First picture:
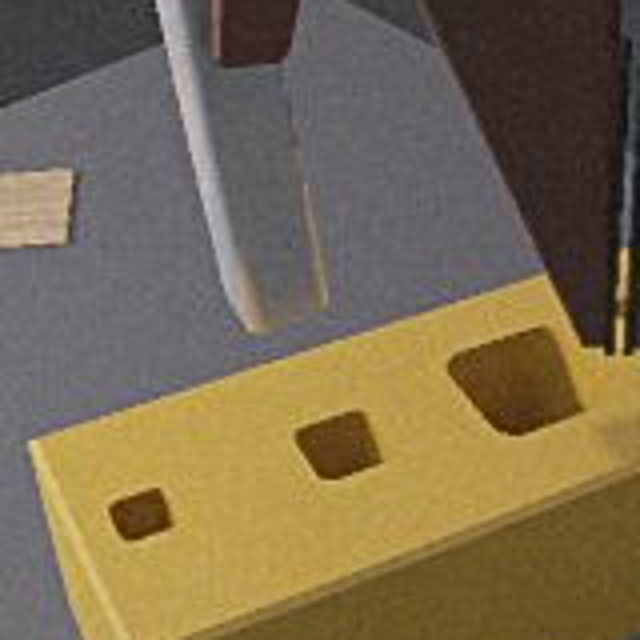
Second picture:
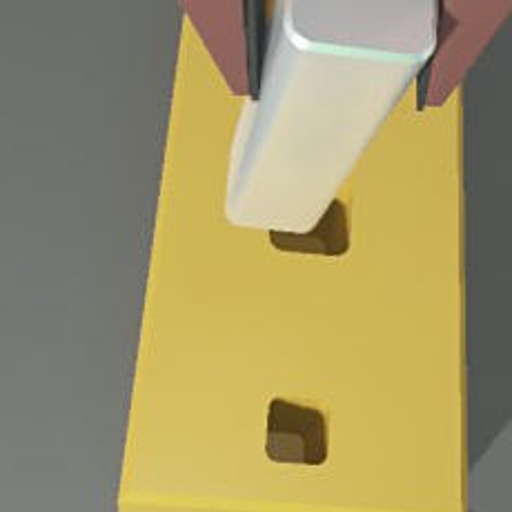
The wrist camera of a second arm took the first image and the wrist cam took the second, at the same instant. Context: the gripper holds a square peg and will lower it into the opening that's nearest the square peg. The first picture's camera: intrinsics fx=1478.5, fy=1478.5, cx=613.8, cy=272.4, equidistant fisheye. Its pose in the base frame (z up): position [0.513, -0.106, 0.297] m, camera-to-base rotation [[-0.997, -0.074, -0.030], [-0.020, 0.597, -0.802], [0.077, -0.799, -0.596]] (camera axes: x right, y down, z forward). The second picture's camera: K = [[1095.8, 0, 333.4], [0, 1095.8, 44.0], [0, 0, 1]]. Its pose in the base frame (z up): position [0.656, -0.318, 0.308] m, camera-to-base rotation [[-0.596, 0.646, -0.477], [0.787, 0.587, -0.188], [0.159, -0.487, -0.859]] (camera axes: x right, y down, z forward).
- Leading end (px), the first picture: [277, 298]
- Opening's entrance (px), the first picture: [344, 444]
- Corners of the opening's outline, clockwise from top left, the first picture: [288, 431], [363, 405], [401, 457], [323, 485]
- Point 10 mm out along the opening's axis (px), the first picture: [342, 412]
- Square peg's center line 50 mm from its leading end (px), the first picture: [236, 108]
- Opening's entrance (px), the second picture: [311, 214]
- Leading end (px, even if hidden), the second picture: [274, 184]
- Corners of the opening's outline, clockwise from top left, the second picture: [273, 172], [353, 180], [350, 258], [267, 249]
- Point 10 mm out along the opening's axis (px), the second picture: [317, 199]
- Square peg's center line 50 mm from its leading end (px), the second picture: [310, 104]
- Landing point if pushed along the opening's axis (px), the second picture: [256, 244]
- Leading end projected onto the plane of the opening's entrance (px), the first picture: [288, 423]
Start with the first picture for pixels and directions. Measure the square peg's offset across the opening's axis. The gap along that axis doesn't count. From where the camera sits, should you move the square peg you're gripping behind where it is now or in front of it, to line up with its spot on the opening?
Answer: In front
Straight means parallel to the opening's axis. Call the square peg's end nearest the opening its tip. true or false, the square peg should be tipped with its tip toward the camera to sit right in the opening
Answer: true
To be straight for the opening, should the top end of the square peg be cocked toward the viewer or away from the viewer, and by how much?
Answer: Away from the viewer, 3°
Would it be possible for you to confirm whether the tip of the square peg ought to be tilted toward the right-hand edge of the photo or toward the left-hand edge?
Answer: It ought to be tilted toward the left-hand edge.
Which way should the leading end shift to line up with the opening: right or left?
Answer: Right
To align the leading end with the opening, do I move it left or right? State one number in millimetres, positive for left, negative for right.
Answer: -13
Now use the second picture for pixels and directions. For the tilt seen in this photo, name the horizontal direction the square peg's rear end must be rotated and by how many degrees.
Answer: Left, 3°
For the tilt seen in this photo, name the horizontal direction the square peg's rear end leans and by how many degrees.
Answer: Right, 3°
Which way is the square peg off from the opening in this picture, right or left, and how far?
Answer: Left, 10 mm
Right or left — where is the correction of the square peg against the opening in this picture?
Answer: Right
